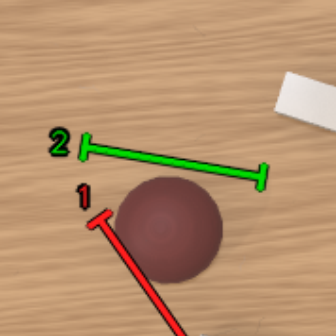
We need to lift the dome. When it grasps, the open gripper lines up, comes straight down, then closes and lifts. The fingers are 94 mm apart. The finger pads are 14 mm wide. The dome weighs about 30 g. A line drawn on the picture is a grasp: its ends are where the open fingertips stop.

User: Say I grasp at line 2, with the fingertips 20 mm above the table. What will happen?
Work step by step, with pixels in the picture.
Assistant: Open fingertips: (84, 147) and (262, 177)
Way in: clear.
Between the pads: nothing. They close 8 mm to the side of it.
Answer: The fingers miss it, and close on air.
